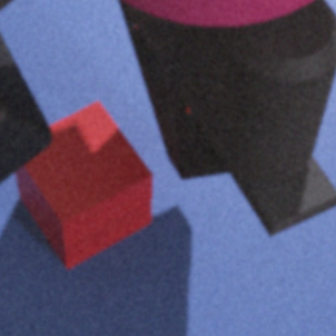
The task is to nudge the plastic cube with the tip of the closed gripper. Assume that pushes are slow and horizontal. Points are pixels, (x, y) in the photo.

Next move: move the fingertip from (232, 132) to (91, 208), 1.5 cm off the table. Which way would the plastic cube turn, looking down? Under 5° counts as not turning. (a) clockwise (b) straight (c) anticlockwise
a

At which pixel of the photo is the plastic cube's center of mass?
(83, 185)

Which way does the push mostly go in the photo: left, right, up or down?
left
